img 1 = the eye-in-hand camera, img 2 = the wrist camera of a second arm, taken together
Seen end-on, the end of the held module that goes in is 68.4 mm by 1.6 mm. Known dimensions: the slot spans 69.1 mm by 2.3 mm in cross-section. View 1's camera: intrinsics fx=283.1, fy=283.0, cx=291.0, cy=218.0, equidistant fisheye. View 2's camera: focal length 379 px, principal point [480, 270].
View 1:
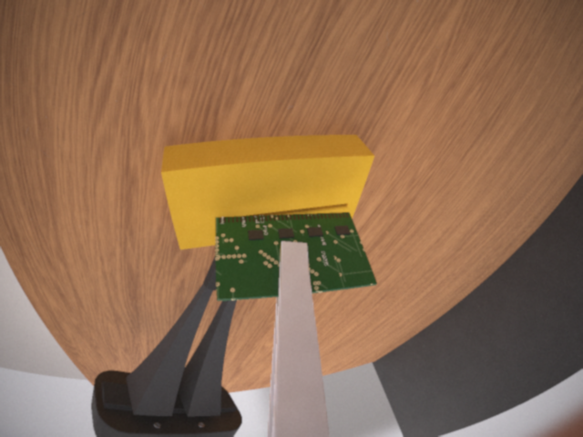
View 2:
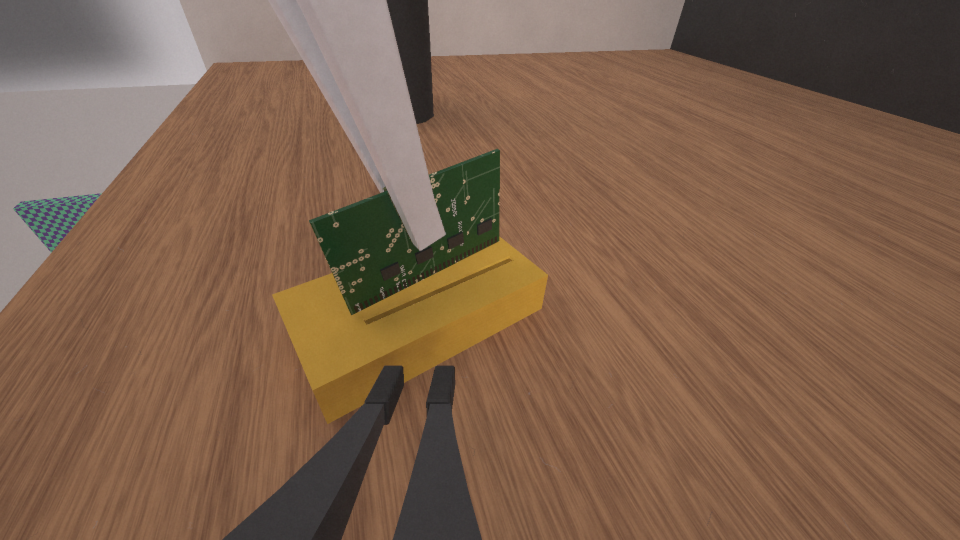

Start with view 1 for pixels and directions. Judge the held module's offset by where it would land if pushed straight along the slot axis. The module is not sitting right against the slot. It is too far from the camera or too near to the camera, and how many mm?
Too near to the camera, by 5.6 mm.
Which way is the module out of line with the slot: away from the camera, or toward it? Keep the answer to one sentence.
It is out of line toward the camera.
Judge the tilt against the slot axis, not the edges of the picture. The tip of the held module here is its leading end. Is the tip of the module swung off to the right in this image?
Yes.
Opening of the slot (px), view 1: [289, 212]
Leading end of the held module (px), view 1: [285, 215]
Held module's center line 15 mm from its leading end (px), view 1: [290, 239]
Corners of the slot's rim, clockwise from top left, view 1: [224, 219], [347, 204], [346, 207], [224, 222]
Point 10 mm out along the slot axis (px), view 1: [295, 226]
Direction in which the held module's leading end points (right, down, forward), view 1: [-0.17, -0.74, 0.65]
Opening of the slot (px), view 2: [446, 286]
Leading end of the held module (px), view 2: [430, 274]
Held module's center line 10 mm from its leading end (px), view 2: [427, 256]
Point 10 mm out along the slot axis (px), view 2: [445, 267]
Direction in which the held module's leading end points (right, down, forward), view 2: [0.03, 0.70, 0.71]
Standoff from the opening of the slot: 5.5 mm
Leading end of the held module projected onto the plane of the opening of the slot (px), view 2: [431, 284]
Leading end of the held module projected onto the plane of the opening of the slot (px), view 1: [282, 207]
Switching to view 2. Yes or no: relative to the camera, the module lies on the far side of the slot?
Yes
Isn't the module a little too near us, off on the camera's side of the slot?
No
